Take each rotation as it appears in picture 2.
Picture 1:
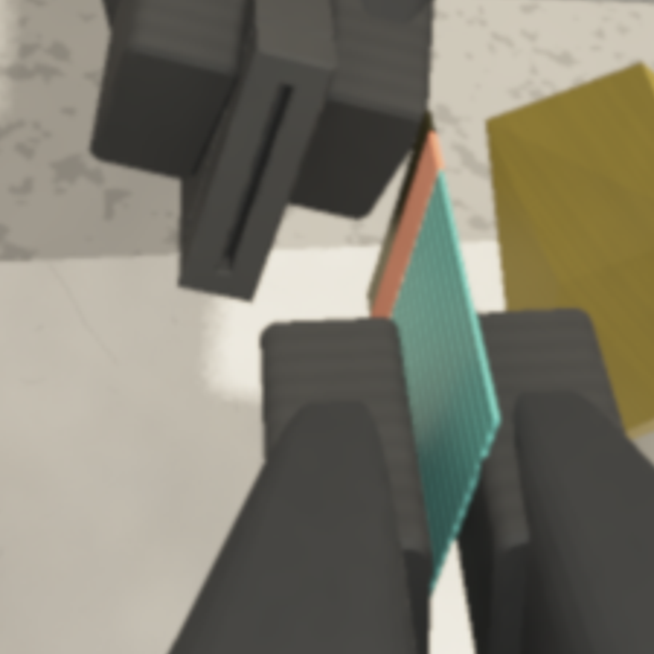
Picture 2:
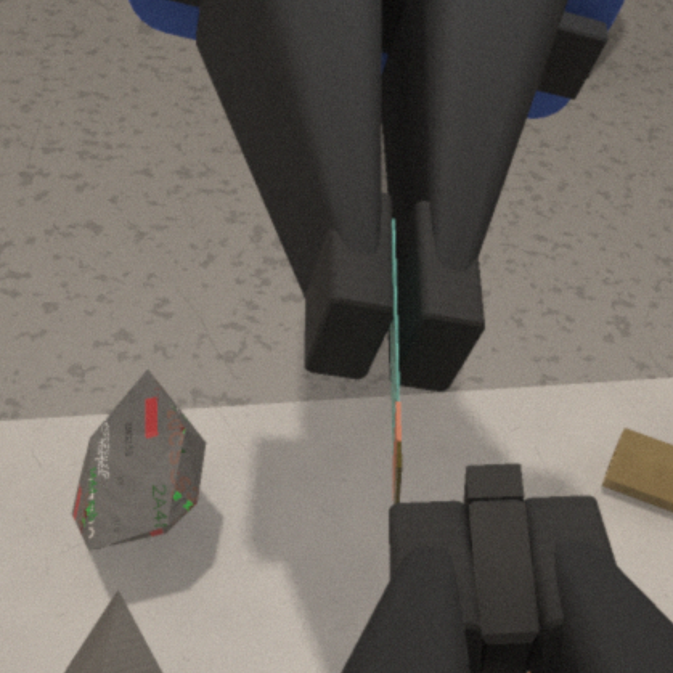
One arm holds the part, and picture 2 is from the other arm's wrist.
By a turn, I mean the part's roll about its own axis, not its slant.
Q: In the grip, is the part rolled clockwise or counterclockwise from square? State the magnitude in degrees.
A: 15° counterclockwise
